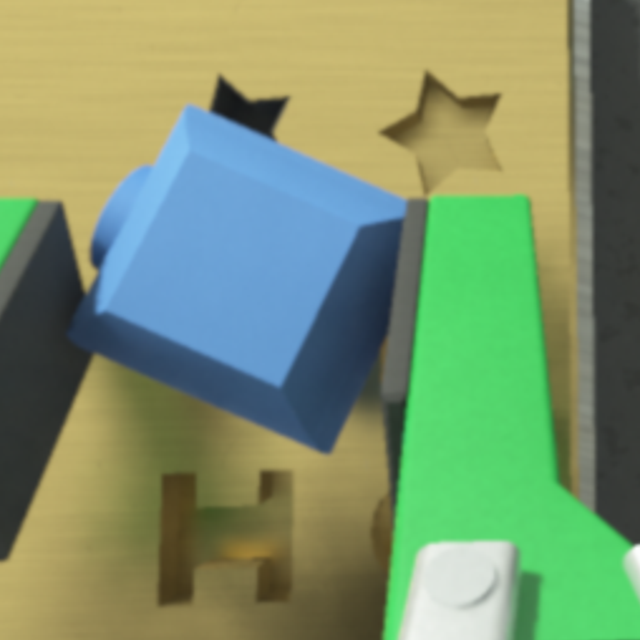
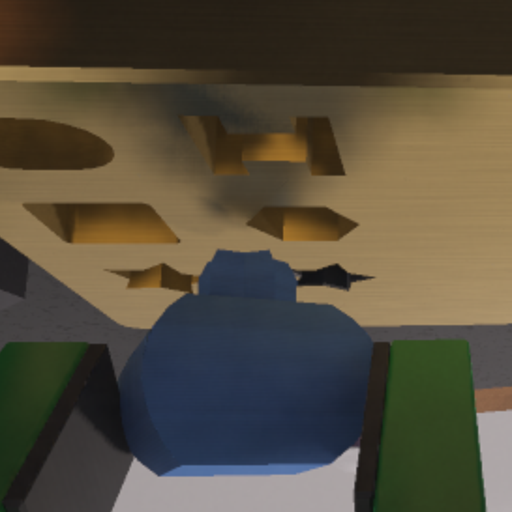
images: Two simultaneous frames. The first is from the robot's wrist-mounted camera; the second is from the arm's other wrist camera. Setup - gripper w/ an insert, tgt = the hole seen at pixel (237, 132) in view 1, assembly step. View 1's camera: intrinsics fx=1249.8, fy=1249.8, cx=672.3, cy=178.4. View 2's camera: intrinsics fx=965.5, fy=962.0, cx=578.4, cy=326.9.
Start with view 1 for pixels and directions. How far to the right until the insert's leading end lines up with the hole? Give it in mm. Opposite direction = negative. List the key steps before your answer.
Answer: Tip at x=296, y=292, hole at x=237, y=132
Gap along the axis ≈ 3.3 mm
Pushed straight in, it lands at x=301, y=293
Its miss has a component of 71.6 px to the right
Scale that way ≈ 8.68 px/mm
Offset = 71.6 / 8.68 = 8.2 mm
So: -8.2

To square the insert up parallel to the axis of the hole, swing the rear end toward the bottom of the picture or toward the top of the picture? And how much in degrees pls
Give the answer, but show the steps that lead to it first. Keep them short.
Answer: Tip at x=296, y=292
20 mm back along its center line: x=255, y=275
If it were straight, that would be at x=258, y=283
The difference has a component of 7.5 px toward the top of the picture
At about 10.09 px/mm, that's 7.5 / 10.09 = 0.7 mm
Its rear end leans asin(0.7 / 20) = 2° that way, so its tip points toward the bottom of the picture
So: 2° down

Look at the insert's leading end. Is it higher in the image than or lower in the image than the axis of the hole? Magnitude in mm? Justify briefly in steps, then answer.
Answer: Tip at x=296, y=292, hole at x=237, y=132
Gap along the axis ≈ 3.3 mm
Pushed straight in, it lands at x=301, y=293
Its miss has a component of 160.5 px toward the bottom of the picture
Scale that way ≈ 8.4 px/mm
Offset = 160.5 / 8.4 = 19.1 mm
So: 19.1 mm lower

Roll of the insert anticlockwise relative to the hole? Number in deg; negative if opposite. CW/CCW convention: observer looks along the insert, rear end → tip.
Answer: -25
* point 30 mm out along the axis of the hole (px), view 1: x=163, y=78
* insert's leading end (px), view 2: x=247, y=258
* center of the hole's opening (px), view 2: x=327, y=277
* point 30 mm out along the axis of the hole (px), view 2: x=323, y=472
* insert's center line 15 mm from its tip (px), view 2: x=245, y=369
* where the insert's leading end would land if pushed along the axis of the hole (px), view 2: x=248, y=235
